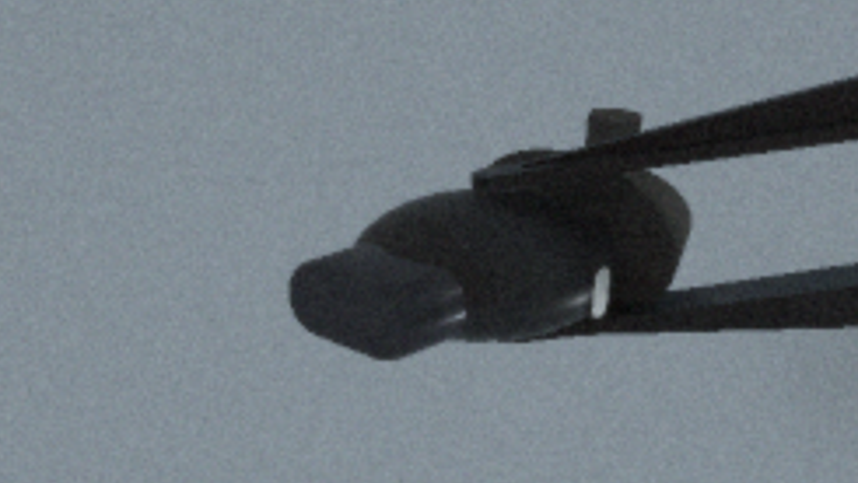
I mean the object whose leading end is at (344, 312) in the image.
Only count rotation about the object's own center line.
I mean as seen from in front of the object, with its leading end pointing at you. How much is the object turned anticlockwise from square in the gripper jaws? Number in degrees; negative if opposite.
-14.2
